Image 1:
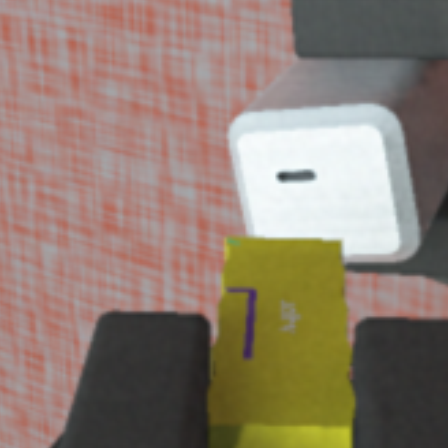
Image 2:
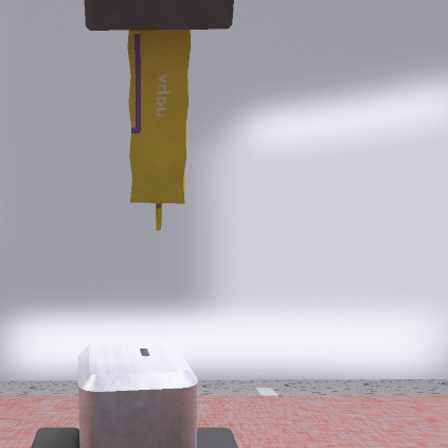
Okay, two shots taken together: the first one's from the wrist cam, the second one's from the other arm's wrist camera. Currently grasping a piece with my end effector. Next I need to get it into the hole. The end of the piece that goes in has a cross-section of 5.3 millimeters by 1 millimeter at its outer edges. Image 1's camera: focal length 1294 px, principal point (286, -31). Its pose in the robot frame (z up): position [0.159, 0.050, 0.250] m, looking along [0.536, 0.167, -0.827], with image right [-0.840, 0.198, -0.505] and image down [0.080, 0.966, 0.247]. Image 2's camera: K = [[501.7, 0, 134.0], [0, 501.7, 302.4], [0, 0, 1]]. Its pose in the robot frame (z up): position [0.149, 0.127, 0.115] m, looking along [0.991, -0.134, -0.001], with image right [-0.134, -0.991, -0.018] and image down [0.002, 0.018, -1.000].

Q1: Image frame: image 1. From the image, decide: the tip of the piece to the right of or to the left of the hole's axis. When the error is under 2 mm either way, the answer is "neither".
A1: Right
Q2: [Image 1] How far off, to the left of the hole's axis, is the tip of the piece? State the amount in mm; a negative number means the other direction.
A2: -8
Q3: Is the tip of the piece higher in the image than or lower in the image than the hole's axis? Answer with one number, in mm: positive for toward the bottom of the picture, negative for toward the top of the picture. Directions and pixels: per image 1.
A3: -3
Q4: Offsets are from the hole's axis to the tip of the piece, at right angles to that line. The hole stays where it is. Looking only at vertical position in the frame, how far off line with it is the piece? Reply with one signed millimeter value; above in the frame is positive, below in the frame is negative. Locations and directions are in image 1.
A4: +3 mm
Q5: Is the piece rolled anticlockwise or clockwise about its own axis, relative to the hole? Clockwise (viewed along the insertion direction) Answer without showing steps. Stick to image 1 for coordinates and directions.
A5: Clockwise
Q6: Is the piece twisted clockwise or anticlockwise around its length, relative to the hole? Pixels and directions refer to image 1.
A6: Clockwise
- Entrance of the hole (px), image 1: (295, 176)
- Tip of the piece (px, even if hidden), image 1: (284, 249)
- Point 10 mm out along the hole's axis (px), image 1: (273, 204)
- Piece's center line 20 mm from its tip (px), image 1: (282, 333)
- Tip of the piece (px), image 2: (158, 225)
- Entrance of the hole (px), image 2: (144, 351)
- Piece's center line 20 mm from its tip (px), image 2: (160, 117)
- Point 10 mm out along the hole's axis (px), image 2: (144, 307)
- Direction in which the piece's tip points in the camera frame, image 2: [0.01, 0.87, 0.50]
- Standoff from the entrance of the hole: 28 mm
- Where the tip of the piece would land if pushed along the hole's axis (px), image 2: (158, 363)
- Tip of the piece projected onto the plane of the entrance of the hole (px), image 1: (347, 161)
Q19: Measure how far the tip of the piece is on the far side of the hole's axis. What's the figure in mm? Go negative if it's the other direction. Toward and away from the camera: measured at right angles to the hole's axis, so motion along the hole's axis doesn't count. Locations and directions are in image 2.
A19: -8
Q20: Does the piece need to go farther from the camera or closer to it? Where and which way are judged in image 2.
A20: Farther from the camera, by 8 mm.
